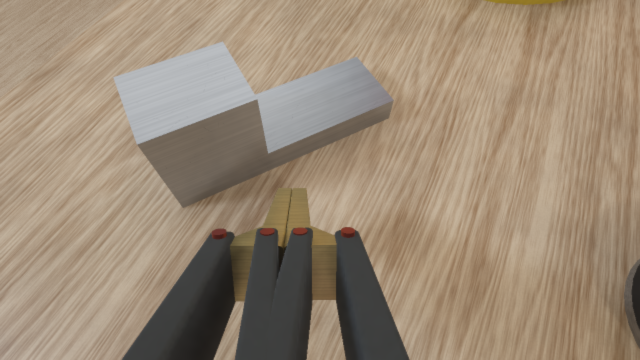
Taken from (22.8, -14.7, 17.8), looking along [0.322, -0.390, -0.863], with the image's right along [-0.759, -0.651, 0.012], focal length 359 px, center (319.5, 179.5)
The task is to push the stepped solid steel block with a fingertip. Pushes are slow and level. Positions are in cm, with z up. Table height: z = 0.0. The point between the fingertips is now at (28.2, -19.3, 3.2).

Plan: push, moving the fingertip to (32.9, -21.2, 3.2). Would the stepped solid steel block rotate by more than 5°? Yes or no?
No
